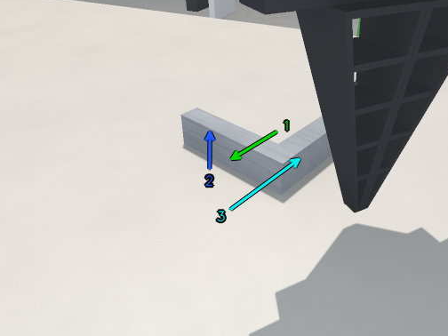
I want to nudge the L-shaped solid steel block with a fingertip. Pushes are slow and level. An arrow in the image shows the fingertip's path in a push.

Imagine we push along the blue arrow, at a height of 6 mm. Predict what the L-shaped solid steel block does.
It slides, and turns clockwise by about 20° (seen from above).
